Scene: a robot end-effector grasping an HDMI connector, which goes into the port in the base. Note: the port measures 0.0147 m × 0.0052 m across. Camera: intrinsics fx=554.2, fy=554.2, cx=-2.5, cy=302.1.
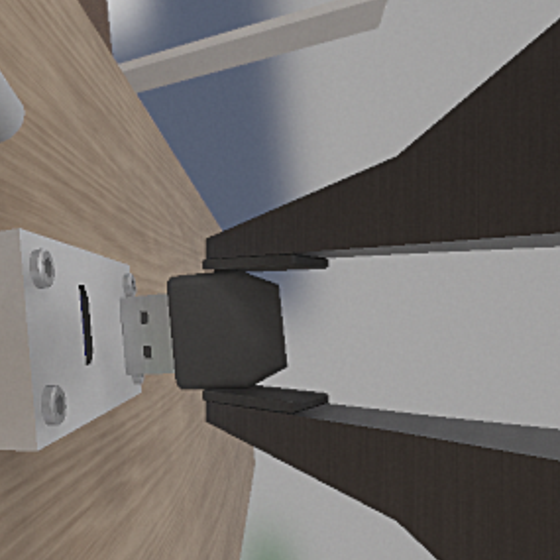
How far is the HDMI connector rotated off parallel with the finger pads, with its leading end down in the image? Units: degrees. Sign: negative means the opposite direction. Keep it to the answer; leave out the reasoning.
5
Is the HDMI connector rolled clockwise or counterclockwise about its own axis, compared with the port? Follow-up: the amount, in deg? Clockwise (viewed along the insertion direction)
0 degrees
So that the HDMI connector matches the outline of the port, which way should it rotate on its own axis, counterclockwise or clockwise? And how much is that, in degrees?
0 degrees
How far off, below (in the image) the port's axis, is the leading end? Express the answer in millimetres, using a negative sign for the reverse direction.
3
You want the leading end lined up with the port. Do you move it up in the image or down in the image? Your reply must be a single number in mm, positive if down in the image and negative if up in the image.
-3
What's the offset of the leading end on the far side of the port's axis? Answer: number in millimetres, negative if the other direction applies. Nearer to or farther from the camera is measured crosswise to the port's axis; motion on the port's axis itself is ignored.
4
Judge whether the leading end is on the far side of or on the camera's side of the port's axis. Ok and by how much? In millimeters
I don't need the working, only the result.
far side, 4 mm
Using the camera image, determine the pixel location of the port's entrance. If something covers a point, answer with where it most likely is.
(86, 324)
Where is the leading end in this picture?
(125, 336)
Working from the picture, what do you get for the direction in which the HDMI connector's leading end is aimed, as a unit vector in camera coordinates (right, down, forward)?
[-0.89, 0.09, 0.45]
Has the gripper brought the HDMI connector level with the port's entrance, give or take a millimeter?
no
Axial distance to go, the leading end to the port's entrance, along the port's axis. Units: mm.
6 mm
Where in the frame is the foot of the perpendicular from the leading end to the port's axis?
(118, 322)
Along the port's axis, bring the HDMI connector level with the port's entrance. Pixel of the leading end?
(93, 338)
